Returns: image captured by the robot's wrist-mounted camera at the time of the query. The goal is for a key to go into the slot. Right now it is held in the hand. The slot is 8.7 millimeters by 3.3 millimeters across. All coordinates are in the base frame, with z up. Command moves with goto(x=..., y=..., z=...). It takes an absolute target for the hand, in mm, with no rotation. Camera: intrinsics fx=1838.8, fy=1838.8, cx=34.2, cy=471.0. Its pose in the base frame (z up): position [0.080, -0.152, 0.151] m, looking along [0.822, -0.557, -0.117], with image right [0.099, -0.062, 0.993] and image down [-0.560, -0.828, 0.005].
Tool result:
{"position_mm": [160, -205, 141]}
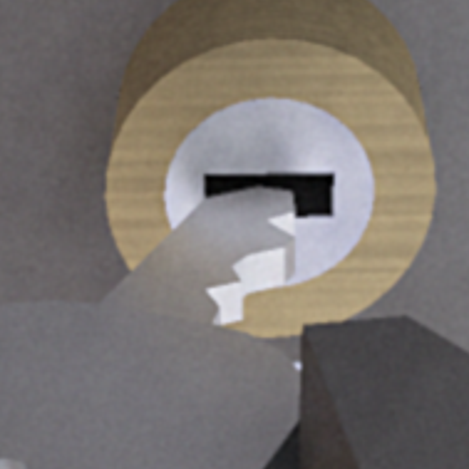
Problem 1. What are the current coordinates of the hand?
[160, -205, 141]
